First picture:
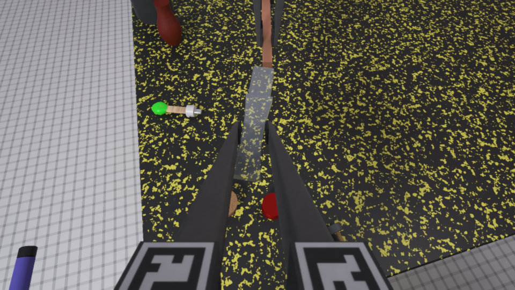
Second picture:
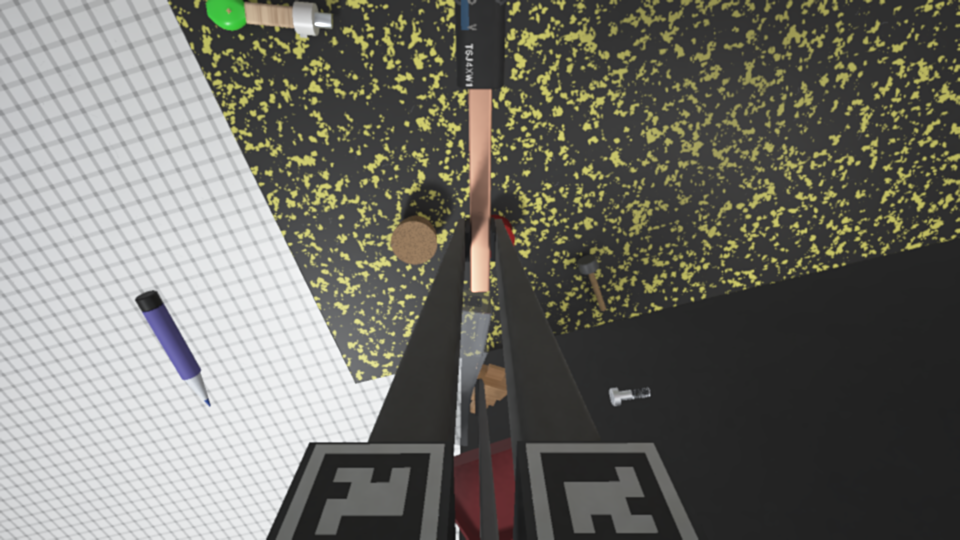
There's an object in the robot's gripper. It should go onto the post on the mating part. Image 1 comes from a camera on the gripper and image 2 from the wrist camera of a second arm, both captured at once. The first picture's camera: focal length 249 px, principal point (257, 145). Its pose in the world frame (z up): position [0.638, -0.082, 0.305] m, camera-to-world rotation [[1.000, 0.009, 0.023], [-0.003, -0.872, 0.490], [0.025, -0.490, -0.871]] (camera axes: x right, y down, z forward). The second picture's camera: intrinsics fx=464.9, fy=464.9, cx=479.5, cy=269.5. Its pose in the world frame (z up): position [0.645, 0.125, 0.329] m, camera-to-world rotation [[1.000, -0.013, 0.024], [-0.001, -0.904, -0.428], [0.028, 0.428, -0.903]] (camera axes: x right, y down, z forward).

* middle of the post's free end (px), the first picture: (267, 65)
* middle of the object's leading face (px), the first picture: (263, 73)
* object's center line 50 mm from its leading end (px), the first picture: (251, 139)
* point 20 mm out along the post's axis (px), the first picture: (268, 89)
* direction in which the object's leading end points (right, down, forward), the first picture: [0.15, -0.90, 0.40]
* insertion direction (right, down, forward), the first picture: [0.00, -0.90, 0.43]
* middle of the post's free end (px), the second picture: (480, 286)
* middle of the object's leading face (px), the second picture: (472, 300)
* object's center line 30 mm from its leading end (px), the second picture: (461, 362)
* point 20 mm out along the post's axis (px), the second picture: (480, 332)
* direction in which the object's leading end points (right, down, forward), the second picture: [0.15, -0.85, -0.51]
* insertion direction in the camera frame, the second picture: [0.00, -0.87, -0.49]
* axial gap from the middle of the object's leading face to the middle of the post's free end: 6 mm
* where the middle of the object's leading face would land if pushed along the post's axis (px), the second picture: (472, 285)
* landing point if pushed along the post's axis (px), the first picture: (263, 66)
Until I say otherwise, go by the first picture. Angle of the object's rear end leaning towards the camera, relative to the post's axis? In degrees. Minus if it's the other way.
-1
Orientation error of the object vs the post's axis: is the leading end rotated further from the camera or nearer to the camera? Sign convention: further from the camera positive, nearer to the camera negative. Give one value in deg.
-1
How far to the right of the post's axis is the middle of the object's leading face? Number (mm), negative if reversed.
-3
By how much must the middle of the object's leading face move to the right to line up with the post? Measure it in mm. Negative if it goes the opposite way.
3
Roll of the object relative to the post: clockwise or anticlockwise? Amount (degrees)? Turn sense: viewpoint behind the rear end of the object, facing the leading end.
clockwise, 1°
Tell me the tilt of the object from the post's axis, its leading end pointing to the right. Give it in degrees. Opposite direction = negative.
9
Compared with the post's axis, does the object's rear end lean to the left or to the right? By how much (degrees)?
left, 9°
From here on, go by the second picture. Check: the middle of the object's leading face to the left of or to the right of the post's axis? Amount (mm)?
left, 3 mm
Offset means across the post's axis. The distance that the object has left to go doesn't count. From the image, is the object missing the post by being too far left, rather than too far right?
Yes
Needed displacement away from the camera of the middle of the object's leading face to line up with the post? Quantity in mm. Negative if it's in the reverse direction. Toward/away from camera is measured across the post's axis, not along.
-1
